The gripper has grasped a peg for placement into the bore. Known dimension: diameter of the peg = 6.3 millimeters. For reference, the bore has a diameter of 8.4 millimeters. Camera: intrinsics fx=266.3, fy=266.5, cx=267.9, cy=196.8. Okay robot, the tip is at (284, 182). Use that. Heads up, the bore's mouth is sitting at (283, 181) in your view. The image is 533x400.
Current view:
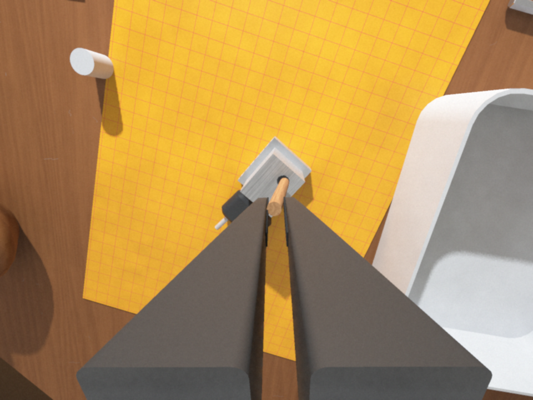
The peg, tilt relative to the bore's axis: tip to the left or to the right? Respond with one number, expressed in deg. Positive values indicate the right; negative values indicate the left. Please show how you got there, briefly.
Tip at (284, 182)
50 mm back along its center line: (277, 200)
If it were straight, that would be at (284, 209)
The difference has a component of 6.9 px to the left
At about 2.11 px/mm, that's 6.9 / 2.11 = 3.3 mm
Its tail end leans asin(3.3 / 50) = 4° that way, so its tip points to the right
=> +4
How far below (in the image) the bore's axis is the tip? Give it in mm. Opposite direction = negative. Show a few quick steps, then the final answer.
Tip at (284, 182), bore at (283, 181)
Gap along the axis ≈ 5.3 mm
Pushed straight in, it lands at (284, 180)
Its miss has a component of 0.9 px toward the top of the picture
Scale that way ≈ 1.44 px/mm
Offset = 0.9 / 1.44 = 0.6 mm
=> -0.6
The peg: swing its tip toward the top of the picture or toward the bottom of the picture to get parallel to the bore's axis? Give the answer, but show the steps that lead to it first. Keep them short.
Tip at (284, 182)
50 mm back along its center line: (277, 200)
If it were straight, that would be at (284, 209)
The difference has a component of 8.0 px toward the top of the picture
At about 1.99 px/mm, that's 8.0 / 1.99 = 4.0 mm
Its tail end leans asin(4.0 / 50) = 5° that way, so its tip points toward the bottom of the picture
=> Up
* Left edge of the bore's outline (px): (276, 181)
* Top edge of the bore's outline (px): (283, 175)
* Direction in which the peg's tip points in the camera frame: [0.13, -0.22, 0.97]
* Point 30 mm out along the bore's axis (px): (282, 194)
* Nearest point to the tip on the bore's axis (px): (283, 183)
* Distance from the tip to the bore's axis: 1.1 mm
